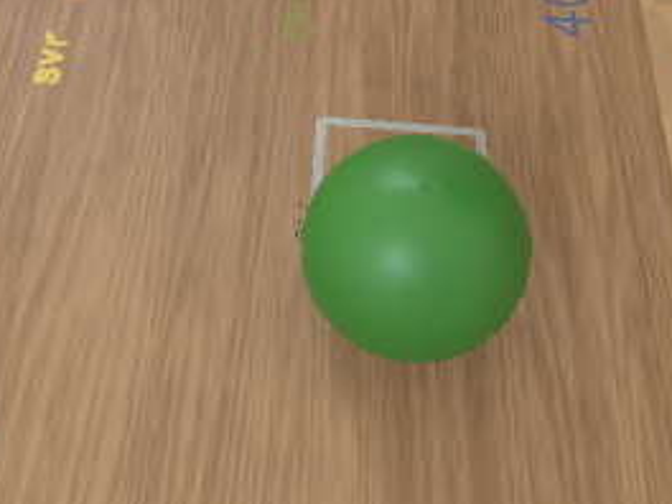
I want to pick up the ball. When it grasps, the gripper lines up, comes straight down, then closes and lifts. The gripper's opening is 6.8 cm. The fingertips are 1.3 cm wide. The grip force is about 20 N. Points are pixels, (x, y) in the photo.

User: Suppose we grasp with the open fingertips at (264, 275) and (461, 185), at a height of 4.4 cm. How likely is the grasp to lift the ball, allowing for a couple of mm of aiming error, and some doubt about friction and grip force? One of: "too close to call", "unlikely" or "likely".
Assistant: unlikely
